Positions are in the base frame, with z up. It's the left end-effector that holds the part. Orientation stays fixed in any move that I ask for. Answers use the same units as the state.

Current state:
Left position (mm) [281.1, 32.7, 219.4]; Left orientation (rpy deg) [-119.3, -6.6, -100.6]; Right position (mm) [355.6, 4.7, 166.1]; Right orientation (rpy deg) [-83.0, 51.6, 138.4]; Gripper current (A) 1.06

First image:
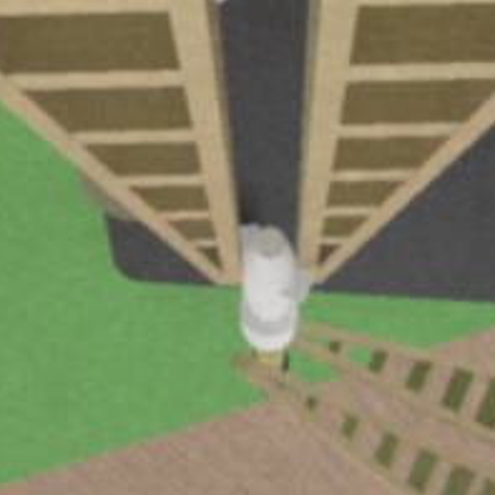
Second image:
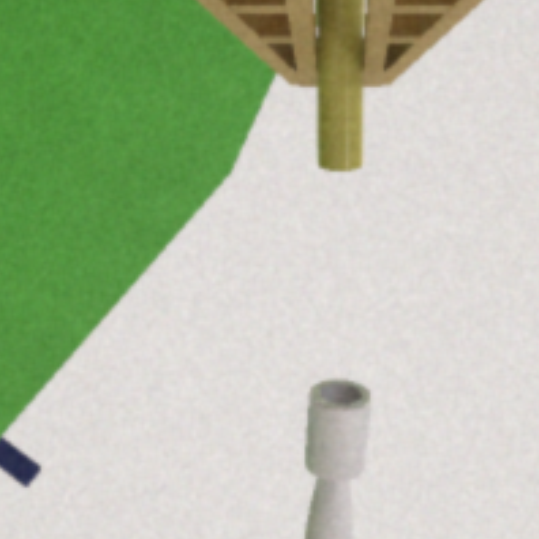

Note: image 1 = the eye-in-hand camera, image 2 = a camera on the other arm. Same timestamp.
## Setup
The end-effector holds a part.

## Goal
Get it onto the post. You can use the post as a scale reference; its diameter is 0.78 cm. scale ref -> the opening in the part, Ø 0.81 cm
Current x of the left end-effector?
281.1
